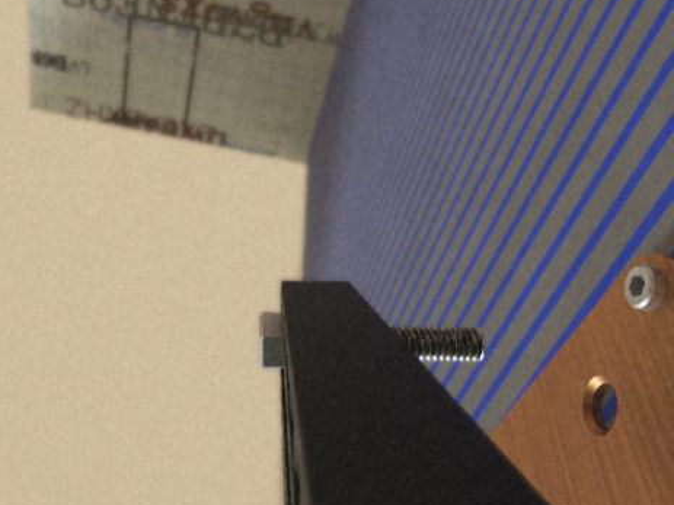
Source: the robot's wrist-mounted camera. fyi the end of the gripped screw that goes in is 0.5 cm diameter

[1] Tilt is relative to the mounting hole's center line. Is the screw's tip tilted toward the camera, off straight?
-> Yes.
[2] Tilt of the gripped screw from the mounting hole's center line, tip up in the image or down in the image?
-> Up
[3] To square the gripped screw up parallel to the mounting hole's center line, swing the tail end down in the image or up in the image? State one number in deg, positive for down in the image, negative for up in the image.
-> -10.7
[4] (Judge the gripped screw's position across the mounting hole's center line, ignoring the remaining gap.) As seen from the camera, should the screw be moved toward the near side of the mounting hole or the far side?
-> near
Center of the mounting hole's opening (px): (599, 405)
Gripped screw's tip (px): (480, 343)
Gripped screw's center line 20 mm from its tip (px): (341, 341)
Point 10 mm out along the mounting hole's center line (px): (524, 389)
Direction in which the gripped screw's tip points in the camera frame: [1.00, 0.00, -0.05]
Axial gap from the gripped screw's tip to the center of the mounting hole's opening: 13.6 mm
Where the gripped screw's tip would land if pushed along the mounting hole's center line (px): (572, 363)
